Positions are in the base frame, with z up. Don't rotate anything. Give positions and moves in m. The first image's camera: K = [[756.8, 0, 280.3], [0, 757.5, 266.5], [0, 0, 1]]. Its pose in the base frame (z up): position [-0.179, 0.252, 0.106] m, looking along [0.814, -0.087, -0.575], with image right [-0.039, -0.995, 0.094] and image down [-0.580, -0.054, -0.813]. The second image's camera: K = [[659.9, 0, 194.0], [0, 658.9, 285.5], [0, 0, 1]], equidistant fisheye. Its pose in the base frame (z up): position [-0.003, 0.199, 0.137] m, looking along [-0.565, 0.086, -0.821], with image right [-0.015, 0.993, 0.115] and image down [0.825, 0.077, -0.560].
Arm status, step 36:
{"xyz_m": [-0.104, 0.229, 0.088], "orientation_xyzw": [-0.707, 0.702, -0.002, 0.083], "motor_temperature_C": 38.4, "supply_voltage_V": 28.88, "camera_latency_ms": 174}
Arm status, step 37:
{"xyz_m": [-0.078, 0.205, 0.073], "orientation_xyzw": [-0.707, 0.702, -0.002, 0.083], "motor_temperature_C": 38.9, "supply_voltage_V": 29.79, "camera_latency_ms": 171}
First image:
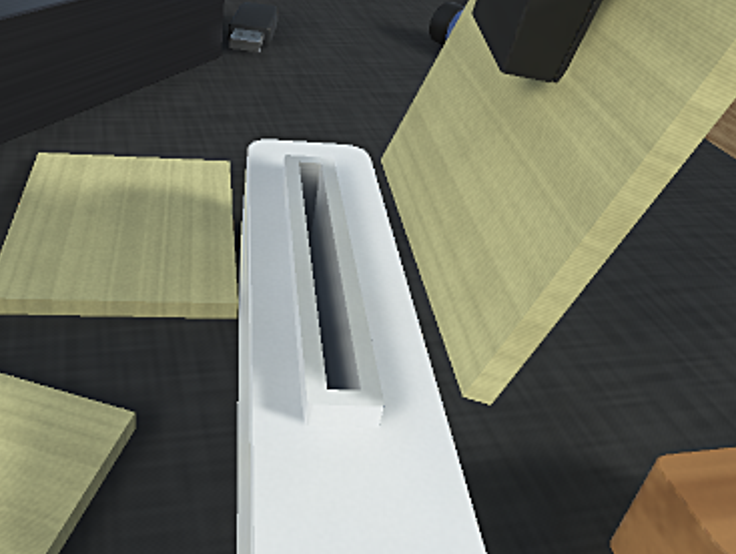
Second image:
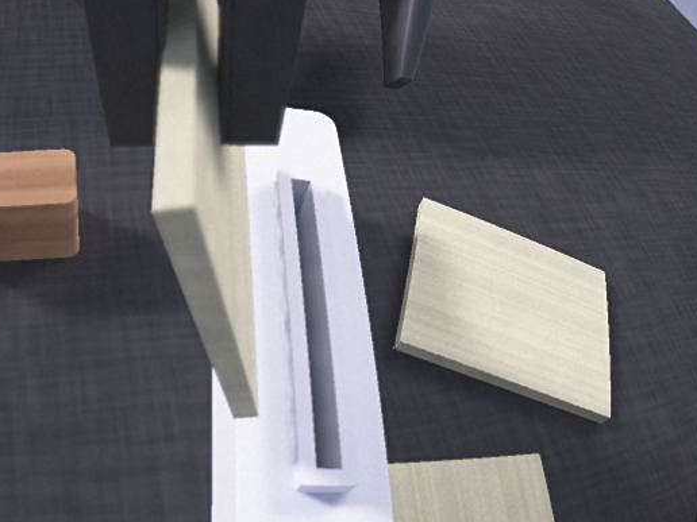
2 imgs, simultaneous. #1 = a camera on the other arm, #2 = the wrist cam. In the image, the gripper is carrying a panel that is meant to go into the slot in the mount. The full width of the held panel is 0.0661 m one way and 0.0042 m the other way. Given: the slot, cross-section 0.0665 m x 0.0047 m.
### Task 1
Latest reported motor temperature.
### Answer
38.9 C

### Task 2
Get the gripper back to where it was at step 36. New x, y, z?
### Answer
[-0.104, 0.229, 0.088]
